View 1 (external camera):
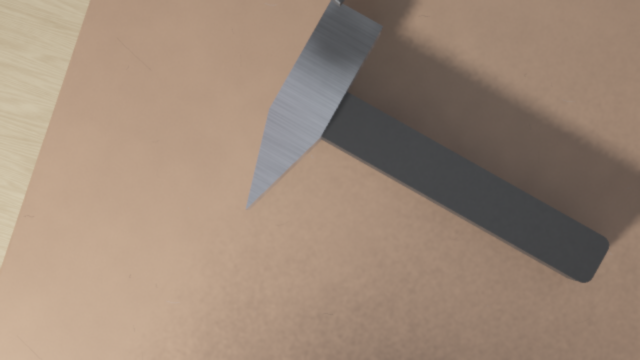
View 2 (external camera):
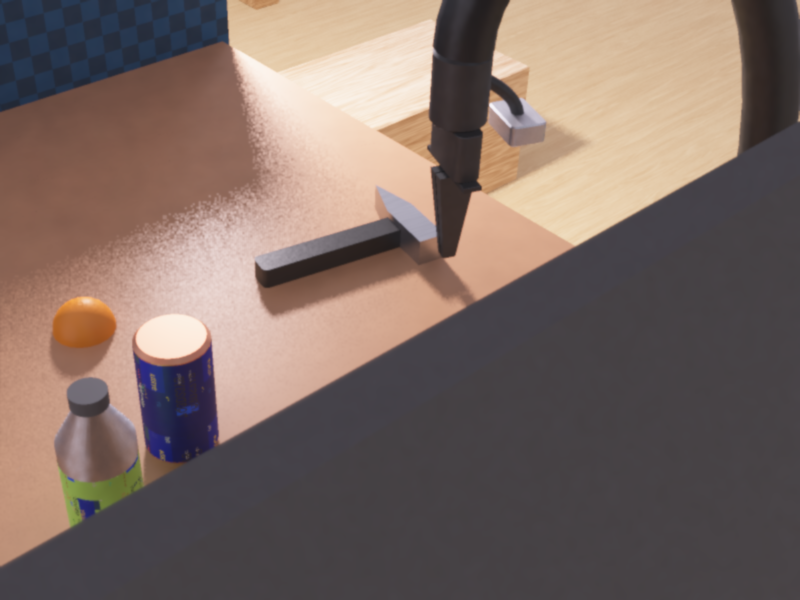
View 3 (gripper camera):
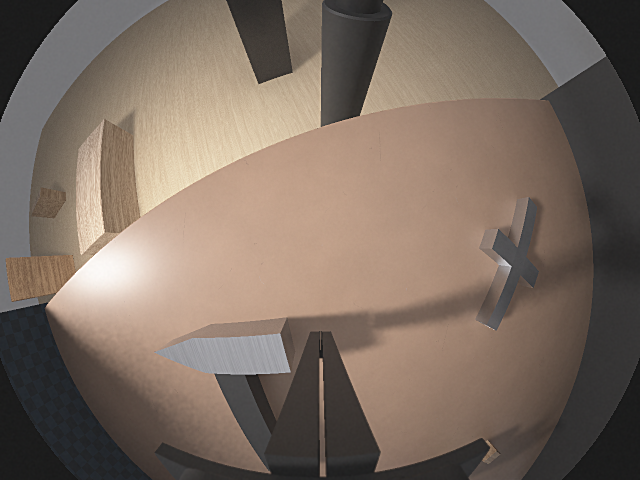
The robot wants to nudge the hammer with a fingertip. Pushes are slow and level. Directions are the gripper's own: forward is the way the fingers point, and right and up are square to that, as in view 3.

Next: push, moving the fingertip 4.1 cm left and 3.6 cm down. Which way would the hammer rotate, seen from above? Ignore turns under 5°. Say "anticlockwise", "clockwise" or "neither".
clockwise

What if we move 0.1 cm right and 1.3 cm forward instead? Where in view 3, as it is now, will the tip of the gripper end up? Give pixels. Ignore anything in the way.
(322, 333)

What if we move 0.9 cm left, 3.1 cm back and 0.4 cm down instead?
(305, 368)

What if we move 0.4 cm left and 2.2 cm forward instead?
(315, 327)
